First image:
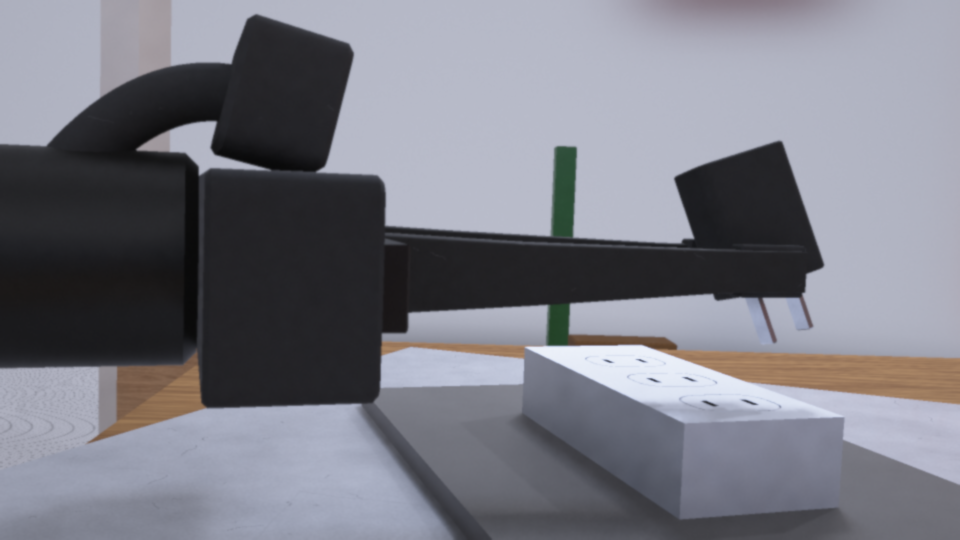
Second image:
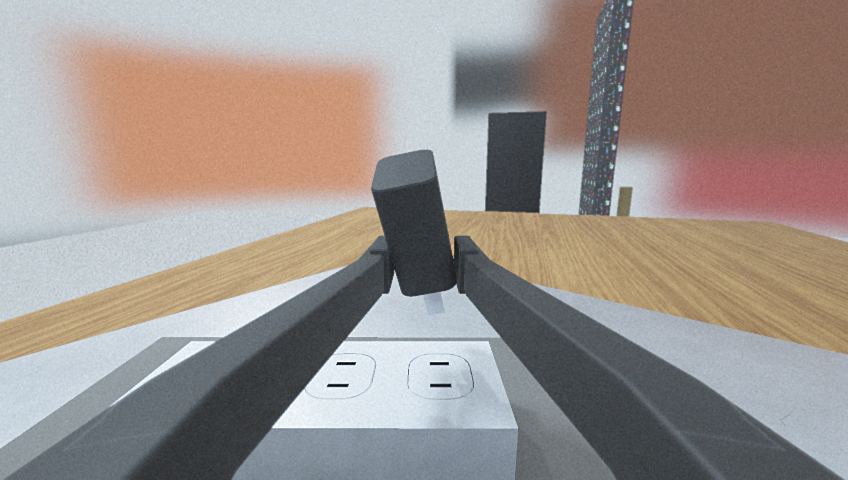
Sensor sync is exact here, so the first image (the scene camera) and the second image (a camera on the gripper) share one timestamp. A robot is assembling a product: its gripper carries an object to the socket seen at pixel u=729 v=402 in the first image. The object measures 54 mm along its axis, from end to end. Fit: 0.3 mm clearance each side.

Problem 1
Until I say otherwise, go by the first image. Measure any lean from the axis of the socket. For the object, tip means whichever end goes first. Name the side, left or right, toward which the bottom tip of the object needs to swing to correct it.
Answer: left

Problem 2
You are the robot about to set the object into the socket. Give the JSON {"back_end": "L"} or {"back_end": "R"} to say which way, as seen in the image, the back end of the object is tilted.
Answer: {"back_end": "L"}

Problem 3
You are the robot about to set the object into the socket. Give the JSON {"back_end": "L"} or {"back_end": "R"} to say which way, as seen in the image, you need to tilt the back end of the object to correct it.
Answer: {"back_end": "R"}

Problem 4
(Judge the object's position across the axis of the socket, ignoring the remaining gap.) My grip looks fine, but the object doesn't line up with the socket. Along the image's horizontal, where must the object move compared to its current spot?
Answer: To the left of it.

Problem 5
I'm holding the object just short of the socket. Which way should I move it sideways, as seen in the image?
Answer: Left.

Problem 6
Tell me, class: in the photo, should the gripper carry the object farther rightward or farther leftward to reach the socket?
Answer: It should carry it farther leftward.

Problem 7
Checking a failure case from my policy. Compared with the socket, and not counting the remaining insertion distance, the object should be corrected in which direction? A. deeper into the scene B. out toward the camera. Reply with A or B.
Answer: B
